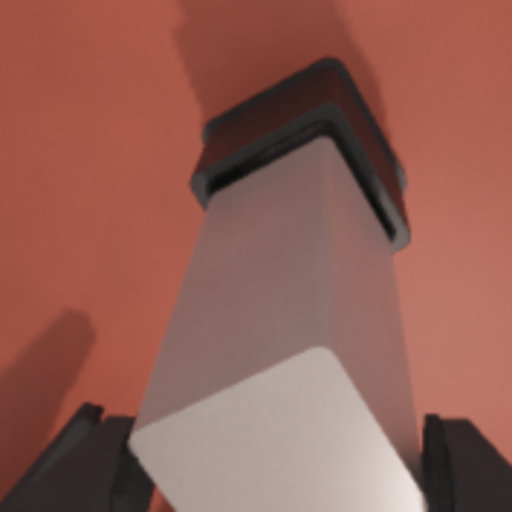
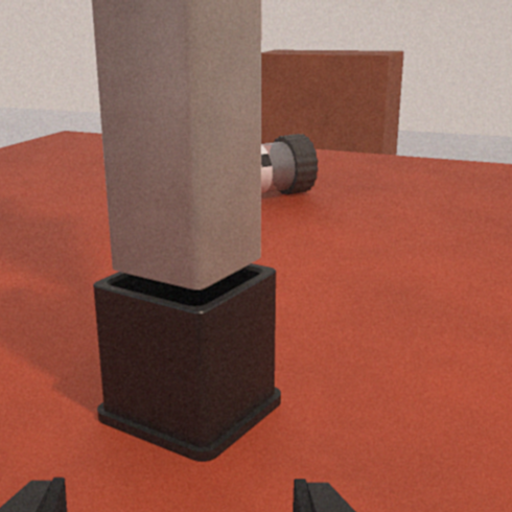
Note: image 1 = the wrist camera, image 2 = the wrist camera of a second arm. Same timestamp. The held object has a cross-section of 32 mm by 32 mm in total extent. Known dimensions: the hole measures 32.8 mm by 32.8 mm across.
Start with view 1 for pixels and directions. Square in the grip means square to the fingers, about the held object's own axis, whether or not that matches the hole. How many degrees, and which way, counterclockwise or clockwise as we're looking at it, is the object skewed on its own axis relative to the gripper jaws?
29 degrees counterclockwise
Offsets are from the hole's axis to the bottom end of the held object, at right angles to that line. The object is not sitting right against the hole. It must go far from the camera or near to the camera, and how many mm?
Near to the camera, by 1 mm.
